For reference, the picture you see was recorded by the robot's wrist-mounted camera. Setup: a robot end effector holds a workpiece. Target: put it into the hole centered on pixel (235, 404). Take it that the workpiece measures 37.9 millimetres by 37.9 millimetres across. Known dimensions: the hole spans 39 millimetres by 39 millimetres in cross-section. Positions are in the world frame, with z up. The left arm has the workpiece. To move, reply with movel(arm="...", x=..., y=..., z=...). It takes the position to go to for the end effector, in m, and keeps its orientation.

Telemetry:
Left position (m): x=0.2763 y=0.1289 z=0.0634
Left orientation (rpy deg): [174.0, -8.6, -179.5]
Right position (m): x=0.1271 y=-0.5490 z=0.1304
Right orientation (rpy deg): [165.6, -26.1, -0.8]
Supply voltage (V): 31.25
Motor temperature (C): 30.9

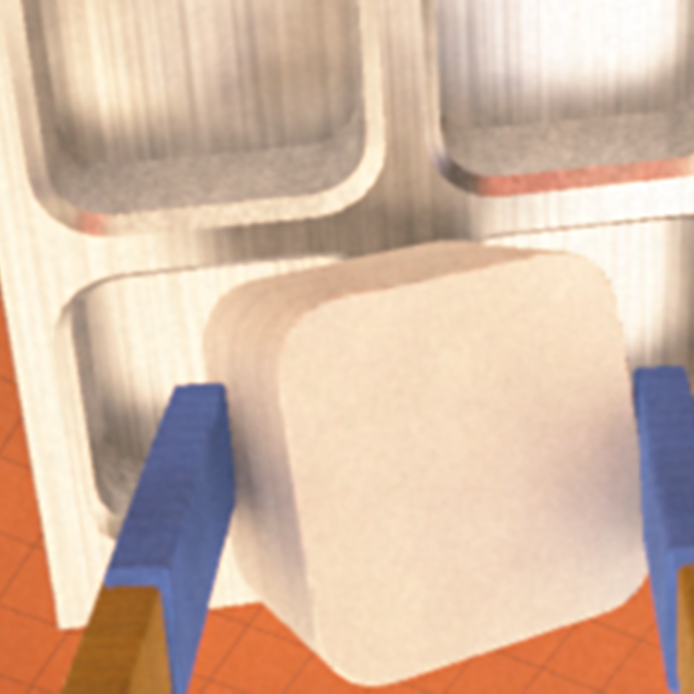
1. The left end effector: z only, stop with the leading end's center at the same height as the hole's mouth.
movel(arm="left", x=0.2763, y=0.1289, z=0.0479)

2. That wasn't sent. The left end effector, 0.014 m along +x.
movel(arm="left", x=0.2903, y=0.1289, z=0.0634)
